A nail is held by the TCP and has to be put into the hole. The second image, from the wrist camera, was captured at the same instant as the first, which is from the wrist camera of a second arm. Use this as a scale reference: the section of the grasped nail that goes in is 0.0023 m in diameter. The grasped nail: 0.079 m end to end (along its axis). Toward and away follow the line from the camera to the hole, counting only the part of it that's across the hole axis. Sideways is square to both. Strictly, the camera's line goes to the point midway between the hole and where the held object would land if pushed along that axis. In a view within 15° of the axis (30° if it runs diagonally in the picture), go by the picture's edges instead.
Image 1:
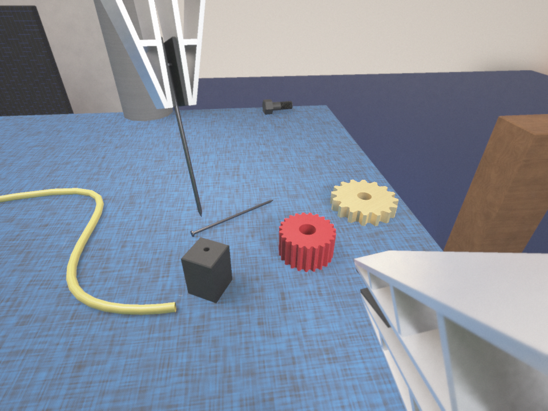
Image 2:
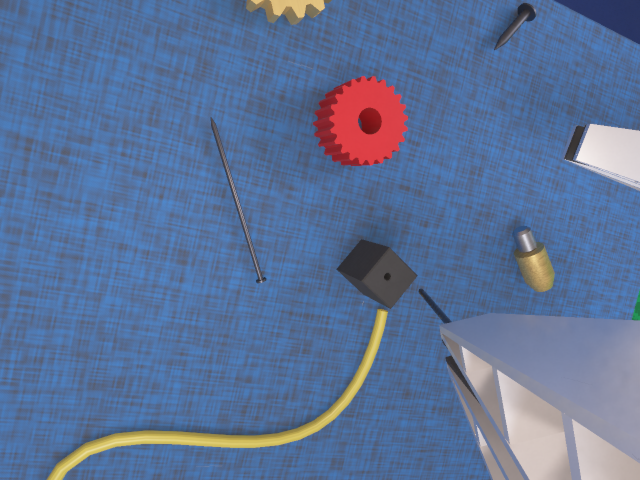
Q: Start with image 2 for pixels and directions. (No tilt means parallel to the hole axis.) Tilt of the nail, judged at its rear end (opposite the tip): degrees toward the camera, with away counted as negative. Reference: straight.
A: 17°
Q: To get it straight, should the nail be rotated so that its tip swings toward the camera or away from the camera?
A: Toward the camera
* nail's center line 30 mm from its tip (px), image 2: (439, 312)
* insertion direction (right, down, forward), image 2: [-0.35, -0.12, 0.93]
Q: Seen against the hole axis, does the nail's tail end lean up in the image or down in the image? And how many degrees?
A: down, 9 degrees
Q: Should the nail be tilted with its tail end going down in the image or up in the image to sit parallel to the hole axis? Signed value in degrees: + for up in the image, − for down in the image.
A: 9
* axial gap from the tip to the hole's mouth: 25.1 mm
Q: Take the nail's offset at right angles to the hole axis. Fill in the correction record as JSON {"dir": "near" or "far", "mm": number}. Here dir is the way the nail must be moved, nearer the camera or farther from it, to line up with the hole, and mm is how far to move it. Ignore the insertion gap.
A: {"dir": "near", "mm": 1.2}
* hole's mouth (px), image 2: (387, 276)
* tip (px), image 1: (201, 216)
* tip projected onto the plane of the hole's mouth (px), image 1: (206, 250)
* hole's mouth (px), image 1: (206, 249)
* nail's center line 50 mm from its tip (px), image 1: (180, 125)
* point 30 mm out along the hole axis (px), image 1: (200, 208)
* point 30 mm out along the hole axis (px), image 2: (423, 291)
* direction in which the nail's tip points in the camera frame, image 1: [0.14, 0.94, 0.31]
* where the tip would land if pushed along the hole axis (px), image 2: (390, 277)
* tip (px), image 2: (419, 289)
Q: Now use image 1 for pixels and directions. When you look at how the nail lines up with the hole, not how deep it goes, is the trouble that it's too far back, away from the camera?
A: No
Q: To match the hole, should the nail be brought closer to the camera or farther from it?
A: Farther
